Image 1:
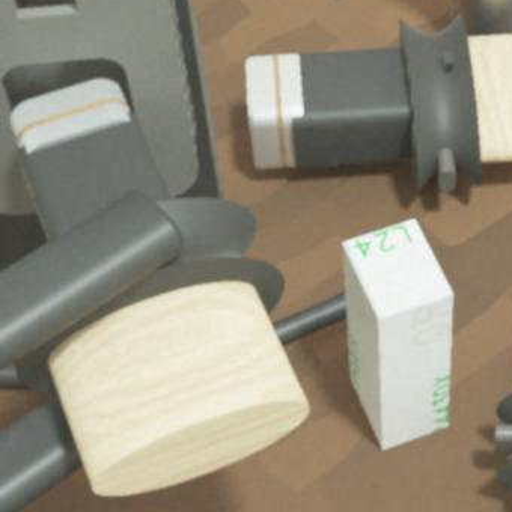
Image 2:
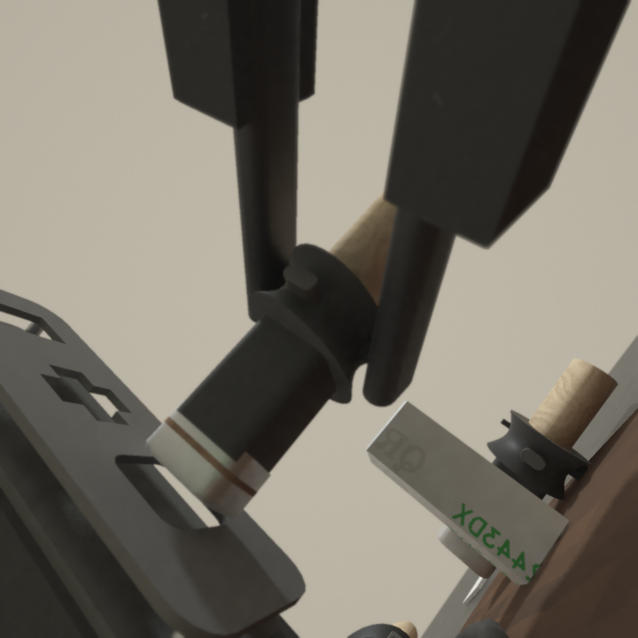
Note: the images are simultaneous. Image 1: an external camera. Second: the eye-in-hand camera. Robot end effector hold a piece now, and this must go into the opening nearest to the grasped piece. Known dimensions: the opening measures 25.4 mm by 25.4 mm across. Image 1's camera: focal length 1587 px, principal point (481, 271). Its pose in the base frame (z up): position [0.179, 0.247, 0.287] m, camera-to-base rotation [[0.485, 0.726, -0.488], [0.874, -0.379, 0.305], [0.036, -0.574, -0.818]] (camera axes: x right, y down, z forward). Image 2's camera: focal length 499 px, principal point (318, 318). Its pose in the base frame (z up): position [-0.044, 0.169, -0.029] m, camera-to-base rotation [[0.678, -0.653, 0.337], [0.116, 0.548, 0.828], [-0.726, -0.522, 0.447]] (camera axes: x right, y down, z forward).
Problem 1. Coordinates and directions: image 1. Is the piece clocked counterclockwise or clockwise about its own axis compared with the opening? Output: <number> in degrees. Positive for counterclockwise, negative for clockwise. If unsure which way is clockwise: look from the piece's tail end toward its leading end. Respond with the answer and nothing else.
1
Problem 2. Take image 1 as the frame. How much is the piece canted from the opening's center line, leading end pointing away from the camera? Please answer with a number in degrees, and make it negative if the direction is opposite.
6
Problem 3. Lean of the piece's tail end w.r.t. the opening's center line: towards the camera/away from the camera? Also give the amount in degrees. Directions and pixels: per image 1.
6° towards
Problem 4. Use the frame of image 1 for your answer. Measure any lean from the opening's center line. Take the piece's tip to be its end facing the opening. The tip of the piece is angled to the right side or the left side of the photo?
It is angled to the left side.
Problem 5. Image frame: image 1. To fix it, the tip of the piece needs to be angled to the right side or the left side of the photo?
It needs to be angled to the right side.
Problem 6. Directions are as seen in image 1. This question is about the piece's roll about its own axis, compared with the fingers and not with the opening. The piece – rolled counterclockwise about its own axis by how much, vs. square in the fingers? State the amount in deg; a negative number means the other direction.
0
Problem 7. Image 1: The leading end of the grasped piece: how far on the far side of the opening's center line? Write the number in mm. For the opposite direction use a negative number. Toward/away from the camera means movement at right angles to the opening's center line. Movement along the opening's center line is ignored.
2.9
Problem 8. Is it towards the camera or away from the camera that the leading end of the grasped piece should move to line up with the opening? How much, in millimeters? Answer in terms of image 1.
2.9 mm towards
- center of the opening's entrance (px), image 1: (71, 102)
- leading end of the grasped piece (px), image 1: (71, 126)
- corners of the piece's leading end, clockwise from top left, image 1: (8, 106), (112, 73), (131, 145), (32, 176)
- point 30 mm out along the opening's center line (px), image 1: (72, 213)
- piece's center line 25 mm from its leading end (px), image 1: (105, 208)
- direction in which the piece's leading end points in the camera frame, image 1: [-0.42, -0.72, 0.55]
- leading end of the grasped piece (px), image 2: (189, 483)
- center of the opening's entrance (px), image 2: (172, 489)
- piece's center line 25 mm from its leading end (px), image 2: (259, 402)
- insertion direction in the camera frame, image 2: [-0.60, 0.80, -0.03]
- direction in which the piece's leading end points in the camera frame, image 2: [-0.63, 0.72, -0.30]
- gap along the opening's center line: 4.3 mm
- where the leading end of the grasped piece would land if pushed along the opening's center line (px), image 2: (179, 498)
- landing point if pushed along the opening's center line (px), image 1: (71, 111)
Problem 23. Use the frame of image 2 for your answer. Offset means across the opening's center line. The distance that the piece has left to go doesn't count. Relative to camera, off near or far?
Near
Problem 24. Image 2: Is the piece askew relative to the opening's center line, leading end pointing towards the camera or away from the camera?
towards
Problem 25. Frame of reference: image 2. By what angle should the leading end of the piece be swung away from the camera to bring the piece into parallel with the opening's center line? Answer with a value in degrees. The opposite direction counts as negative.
15
